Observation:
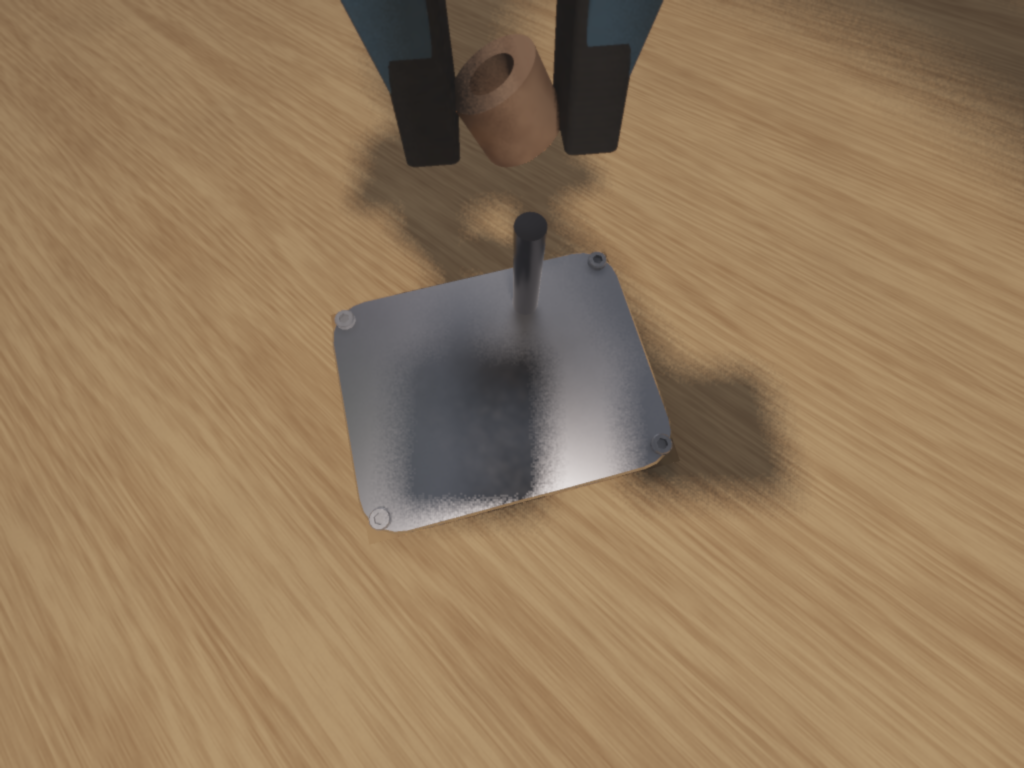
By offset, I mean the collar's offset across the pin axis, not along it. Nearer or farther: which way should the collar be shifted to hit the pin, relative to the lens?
Nearer
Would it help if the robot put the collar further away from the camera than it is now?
No
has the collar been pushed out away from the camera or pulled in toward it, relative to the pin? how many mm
pushed out away from the camera, 4.9 mm
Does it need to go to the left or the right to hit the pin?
right
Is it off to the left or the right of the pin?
left
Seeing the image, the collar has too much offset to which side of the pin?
The left
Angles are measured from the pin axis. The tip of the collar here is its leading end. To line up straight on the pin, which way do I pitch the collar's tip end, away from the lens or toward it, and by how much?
Away from the lens, 4°
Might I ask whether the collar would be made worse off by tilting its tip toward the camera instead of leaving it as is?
Yes
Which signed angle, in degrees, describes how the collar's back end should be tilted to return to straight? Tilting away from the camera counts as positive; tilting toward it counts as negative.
-4°
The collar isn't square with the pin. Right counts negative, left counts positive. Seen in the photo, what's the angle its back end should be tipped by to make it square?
-28°
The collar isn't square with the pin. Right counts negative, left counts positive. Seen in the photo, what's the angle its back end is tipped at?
28°
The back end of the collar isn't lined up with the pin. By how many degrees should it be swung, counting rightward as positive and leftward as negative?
+28°
